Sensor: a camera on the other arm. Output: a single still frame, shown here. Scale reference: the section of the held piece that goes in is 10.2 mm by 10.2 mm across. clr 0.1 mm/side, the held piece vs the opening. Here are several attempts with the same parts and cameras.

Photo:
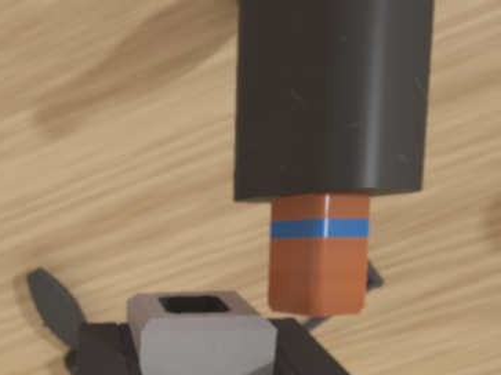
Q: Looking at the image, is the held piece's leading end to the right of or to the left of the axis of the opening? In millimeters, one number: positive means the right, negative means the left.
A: 17.8
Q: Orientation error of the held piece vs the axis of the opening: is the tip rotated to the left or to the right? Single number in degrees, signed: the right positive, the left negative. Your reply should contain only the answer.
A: 3
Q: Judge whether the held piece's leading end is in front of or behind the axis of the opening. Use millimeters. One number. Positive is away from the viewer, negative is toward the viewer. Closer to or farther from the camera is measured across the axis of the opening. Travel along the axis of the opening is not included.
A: -4.7
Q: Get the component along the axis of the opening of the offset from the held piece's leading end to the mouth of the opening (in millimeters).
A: 1.2 mm

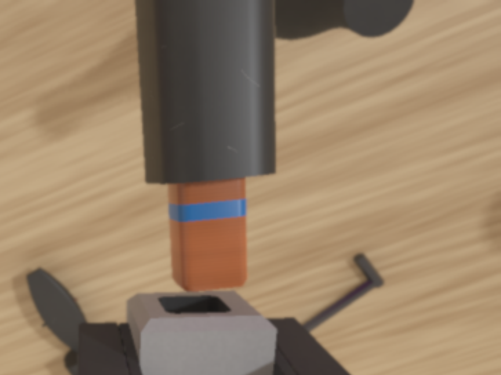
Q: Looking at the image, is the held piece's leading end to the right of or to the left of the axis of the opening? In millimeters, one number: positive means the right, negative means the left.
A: 2.2
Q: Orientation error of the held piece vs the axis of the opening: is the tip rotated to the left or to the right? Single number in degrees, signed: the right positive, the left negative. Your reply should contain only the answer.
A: 5
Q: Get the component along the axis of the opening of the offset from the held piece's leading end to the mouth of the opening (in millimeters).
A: 3.3 mm

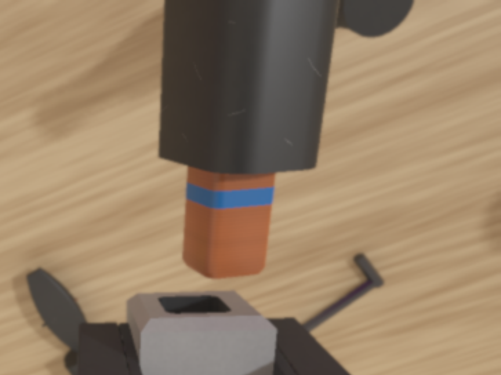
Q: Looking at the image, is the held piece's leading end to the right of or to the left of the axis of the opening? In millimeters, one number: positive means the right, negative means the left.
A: 4.2
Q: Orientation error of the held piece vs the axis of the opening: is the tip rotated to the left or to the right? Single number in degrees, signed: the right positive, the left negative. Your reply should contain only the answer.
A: -1
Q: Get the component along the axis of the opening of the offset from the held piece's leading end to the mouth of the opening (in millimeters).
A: 6.0 mm

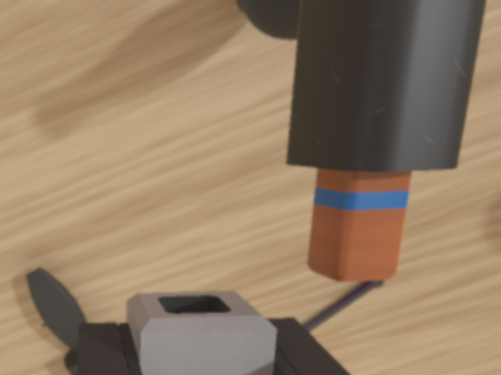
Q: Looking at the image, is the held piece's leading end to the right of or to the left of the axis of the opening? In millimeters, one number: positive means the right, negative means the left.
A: 23.1
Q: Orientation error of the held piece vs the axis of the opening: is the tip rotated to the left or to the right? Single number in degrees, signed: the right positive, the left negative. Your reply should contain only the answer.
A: 0
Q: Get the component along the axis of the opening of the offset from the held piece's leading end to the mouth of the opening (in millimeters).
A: 4.6 mm

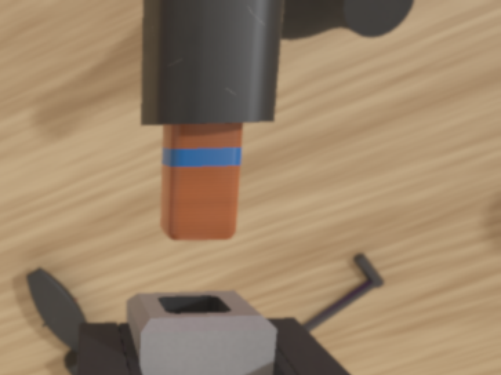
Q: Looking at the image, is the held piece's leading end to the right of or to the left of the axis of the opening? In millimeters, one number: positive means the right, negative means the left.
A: 0.0
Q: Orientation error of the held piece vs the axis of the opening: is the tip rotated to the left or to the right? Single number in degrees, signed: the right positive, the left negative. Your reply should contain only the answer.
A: 0
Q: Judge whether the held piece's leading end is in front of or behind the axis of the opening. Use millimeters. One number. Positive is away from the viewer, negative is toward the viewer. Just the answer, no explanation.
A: 0.0
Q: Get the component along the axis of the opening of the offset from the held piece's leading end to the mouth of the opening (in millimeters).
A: 11.2 mm

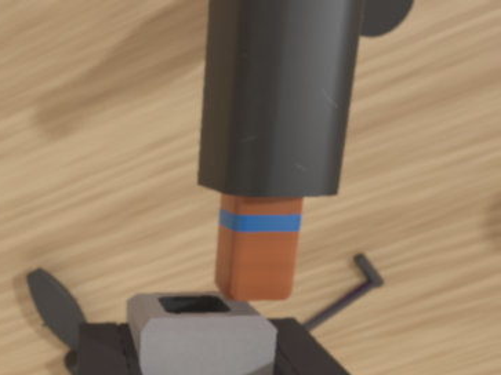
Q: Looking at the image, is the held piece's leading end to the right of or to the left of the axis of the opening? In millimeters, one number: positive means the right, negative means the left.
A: 8.9
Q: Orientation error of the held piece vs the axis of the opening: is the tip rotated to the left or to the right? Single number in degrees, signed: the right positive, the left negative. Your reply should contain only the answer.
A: -1
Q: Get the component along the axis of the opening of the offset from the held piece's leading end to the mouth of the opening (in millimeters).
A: 1.6 mm

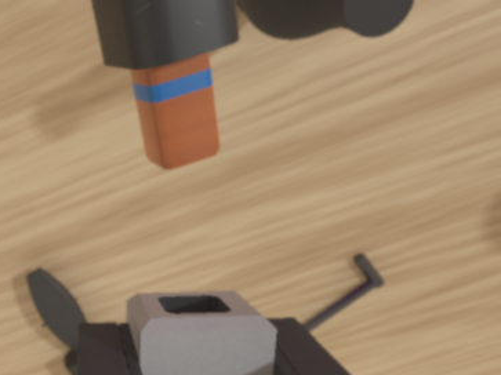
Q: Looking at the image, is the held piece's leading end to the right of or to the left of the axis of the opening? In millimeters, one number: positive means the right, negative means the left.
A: -2.6
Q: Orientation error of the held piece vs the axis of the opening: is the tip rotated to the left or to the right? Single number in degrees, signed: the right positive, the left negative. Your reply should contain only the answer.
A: 11
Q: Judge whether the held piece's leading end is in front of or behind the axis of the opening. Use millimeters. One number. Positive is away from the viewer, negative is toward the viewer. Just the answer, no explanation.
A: 10.2
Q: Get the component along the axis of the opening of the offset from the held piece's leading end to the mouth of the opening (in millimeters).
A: 22.5 mm

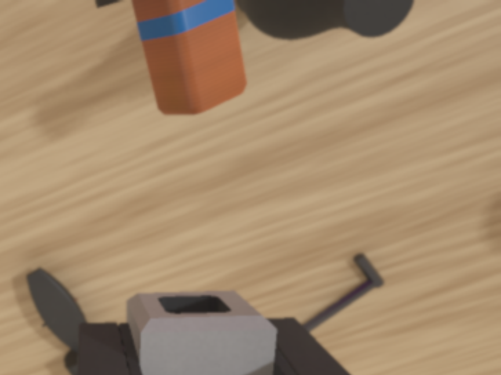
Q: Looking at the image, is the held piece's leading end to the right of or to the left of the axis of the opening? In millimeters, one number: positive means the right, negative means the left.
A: 0.0
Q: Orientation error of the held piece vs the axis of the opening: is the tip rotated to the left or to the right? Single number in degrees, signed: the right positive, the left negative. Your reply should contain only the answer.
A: 14
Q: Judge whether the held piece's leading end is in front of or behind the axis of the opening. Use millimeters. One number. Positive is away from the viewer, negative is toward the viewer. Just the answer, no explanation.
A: -0.1
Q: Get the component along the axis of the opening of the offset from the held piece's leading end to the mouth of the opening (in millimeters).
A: 30.6 mm
